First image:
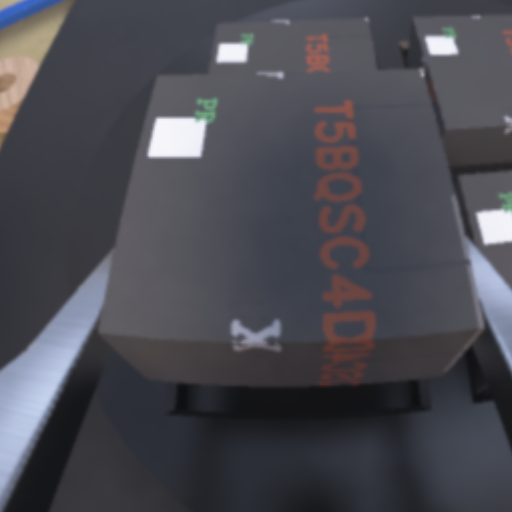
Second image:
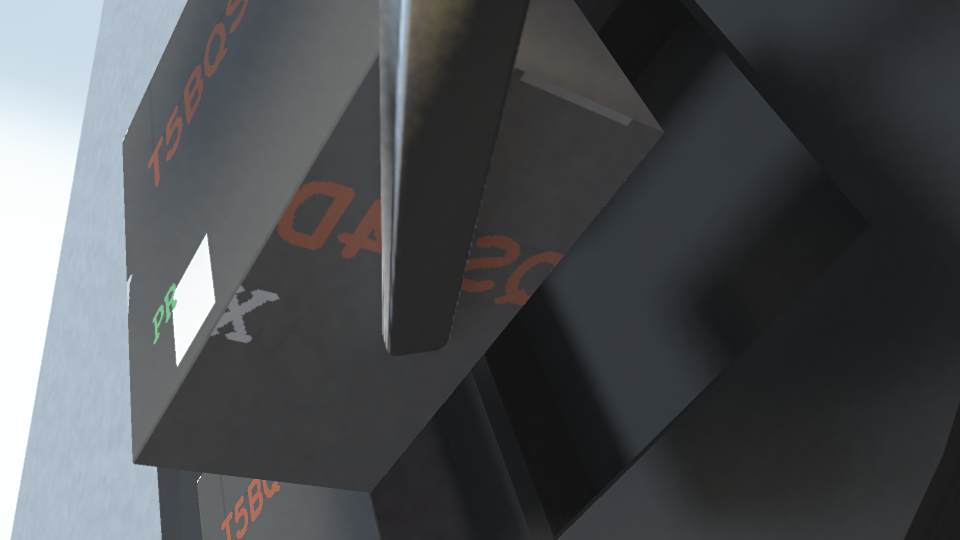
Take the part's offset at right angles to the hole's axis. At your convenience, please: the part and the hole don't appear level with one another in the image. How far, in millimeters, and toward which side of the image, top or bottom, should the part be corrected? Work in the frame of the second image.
Toward the bottom, 1.2 mm
